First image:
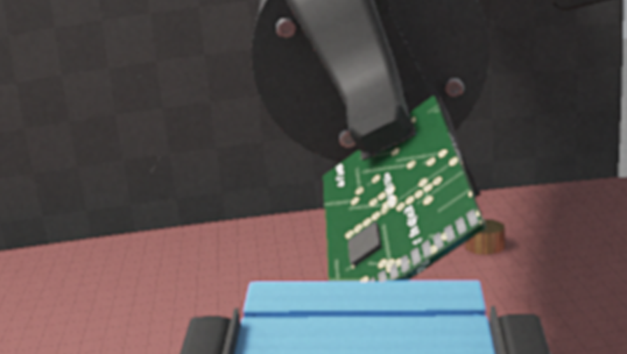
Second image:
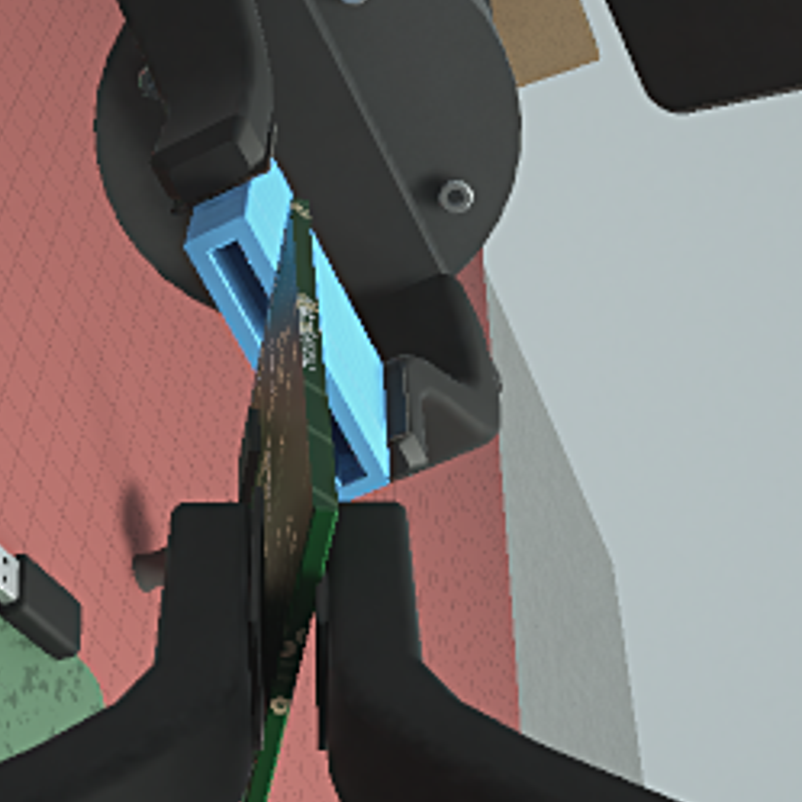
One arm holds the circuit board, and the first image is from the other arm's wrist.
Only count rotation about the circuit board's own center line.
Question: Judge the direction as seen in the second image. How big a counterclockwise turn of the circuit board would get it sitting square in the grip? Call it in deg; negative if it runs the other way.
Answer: 11.0

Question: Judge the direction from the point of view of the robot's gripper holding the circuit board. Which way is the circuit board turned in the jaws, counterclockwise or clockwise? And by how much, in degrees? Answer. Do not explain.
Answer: Clockwise, 11.0°

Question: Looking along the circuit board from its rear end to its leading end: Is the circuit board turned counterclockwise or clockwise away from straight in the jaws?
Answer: Clockwise

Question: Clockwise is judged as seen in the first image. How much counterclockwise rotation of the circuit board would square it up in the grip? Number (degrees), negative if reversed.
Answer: -11.0

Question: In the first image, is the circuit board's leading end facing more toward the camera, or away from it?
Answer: Toward
